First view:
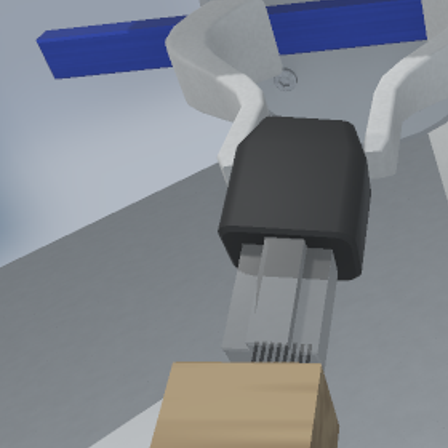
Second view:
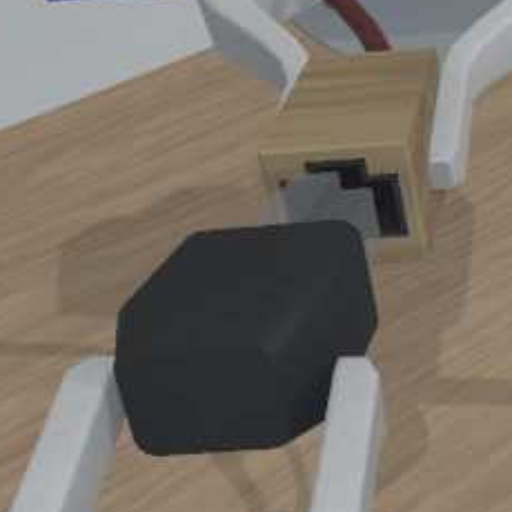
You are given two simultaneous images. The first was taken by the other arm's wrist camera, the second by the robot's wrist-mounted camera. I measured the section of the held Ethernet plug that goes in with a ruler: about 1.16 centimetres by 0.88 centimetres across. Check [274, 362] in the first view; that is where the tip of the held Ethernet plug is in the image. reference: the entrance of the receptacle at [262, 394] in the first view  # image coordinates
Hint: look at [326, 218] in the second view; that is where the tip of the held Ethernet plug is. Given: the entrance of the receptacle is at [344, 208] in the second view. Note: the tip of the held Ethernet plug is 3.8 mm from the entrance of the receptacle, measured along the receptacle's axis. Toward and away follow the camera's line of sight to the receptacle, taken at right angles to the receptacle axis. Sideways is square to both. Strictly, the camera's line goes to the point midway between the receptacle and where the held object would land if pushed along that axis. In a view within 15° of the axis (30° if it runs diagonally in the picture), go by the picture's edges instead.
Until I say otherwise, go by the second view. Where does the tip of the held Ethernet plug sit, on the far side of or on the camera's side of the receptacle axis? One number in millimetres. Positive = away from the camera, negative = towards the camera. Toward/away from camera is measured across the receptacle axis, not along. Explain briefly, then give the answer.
The second view: tip at [326, 218], receptacle at [344, 208]
The first view: tip at [274, 362], receptacle at [262, 394]
Let g be the gap along the axis, d the offset away from the second view's camera, and s the offset to the right in the second view
s ≈ -1.5 mm
In the second view it looks 1.7 mm out along the axis: 0.58 g + 0.82 d + 0.01 s = 1.7
In the first view it looks 4.1 mm out along the axis: 0.89 g - 0.32 d - 0.32 s = 4.1
Solving: g = 3.8 mm, d = -0.6 mm
=> -0.6

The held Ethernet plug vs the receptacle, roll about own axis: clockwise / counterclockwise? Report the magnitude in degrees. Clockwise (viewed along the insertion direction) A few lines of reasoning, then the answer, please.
Across its tip, its midline runs from [275, 222] to [377, 214]
Matched to the receptacle, that would run from [275, 221] to [377, 215]
So it's rolled about 2° counterclockwise
=> Counterclockwise, 2°

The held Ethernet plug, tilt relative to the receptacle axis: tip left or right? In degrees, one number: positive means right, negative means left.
6

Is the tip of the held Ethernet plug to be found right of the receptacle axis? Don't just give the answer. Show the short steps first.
Tip at [326, 218], receptacle at [344, 208]
Gap along the axis ≈ 3.8 mm
Pushed straight in, it lands at [333, 199]
Its miss has a component of 13.7 px left
Scale that way ≈ 8.9 px/mm
Offset = 13.7 / 8.9 = 1.5 mm
=> No

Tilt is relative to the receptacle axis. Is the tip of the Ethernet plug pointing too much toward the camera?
No

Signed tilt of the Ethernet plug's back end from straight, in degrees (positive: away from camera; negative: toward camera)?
-7°

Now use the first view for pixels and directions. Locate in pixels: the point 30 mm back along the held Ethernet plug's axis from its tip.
[307, 166]

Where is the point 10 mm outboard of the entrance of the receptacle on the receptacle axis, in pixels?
[275, 326]

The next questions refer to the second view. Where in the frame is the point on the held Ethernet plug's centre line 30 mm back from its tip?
[225, 368]

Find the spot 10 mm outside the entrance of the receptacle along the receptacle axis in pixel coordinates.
[325, 260]

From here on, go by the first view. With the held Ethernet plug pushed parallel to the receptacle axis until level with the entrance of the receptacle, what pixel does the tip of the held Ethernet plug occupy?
[269, 389]
